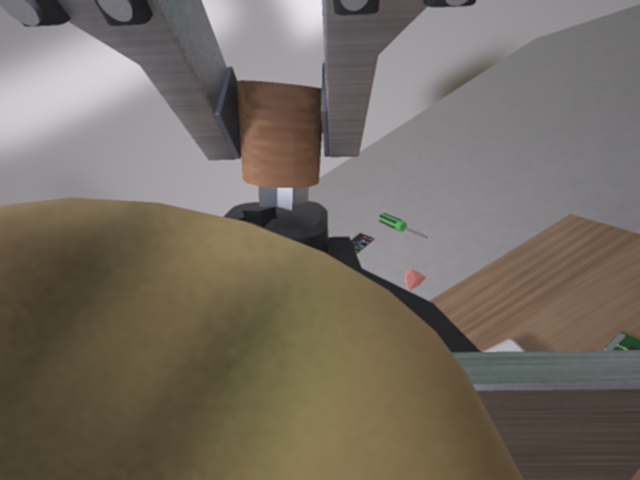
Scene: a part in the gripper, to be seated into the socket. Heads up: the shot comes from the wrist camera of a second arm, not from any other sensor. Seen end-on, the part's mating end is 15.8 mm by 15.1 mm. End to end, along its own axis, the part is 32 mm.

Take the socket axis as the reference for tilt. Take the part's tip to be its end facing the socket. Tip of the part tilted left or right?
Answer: Left

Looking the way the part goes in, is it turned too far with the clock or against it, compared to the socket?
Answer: Against it

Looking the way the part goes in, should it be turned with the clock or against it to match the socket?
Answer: With it

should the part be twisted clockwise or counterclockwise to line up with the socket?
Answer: clockwise

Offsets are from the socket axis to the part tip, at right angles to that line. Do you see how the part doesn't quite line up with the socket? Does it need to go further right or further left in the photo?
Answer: It needs to go further left.

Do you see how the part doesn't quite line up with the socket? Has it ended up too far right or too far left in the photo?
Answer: It's ended up too far right.

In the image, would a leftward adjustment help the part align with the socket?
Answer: Yes
